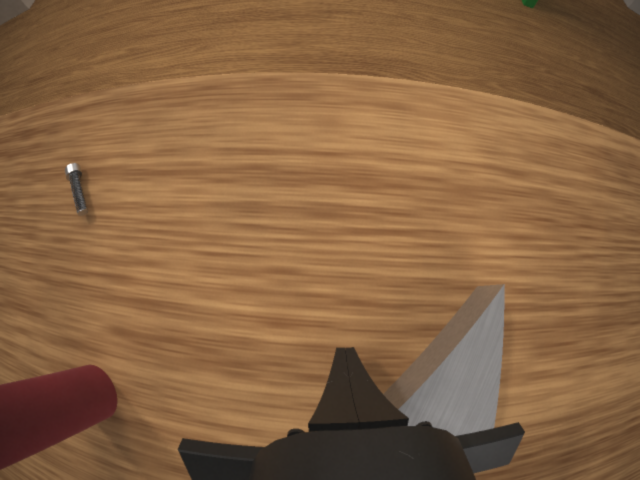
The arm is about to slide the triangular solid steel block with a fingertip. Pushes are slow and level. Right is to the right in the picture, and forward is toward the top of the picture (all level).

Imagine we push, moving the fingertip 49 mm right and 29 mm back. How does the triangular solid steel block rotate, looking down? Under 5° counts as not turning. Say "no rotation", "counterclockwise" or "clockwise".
counterclockwise

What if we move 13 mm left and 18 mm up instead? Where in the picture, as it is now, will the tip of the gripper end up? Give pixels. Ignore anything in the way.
[317, 362]

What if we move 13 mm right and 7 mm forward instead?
[373, 339]

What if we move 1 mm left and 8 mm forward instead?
[342, 337]

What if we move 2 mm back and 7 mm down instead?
[344, 355]
